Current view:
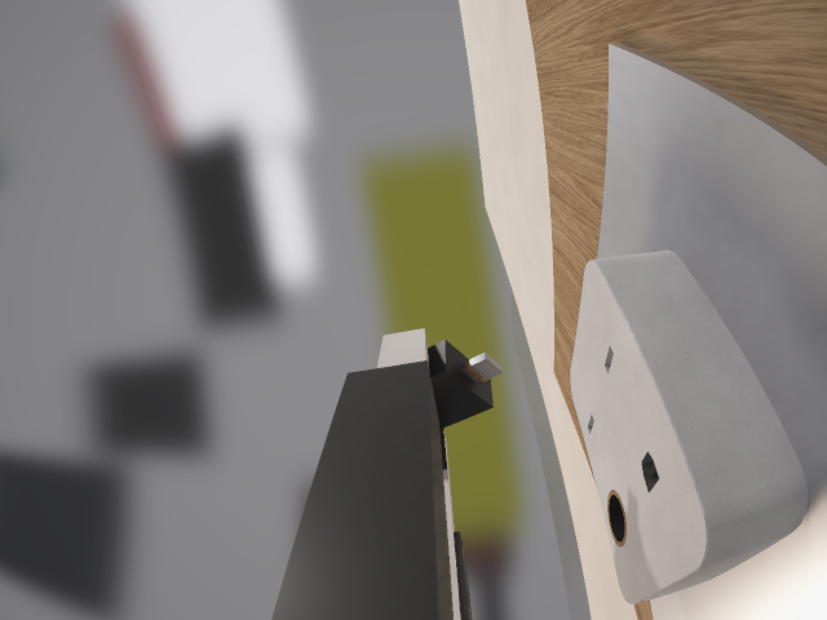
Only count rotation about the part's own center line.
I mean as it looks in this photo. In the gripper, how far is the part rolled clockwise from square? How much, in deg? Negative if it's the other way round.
-28
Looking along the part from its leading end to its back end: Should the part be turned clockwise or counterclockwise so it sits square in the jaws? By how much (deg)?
clockwise, 28°
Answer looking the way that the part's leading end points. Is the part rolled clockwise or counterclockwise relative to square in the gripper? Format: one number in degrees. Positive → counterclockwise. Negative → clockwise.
-28
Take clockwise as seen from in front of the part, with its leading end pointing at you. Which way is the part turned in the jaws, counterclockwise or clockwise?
counterclockwise
